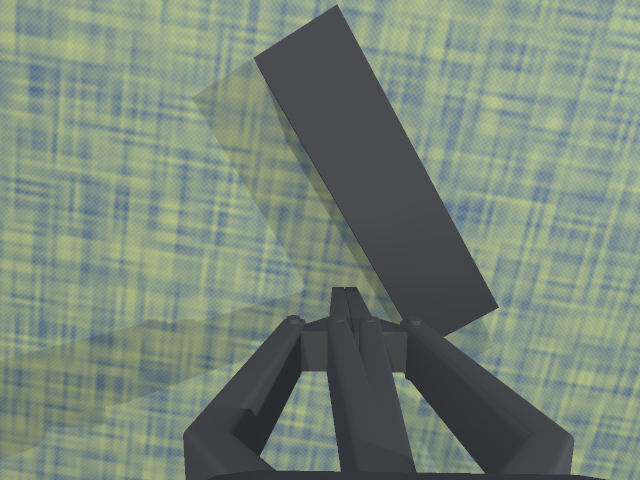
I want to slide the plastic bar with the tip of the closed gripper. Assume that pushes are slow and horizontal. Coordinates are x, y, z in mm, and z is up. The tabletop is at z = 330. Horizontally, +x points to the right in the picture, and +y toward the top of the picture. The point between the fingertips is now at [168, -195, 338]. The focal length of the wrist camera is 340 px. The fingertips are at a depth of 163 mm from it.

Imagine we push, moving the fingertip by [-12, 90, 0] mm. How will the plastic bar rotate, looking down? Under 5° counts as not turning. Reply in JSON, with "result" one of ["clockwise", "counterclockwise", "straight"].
{"result": "clockwise"}
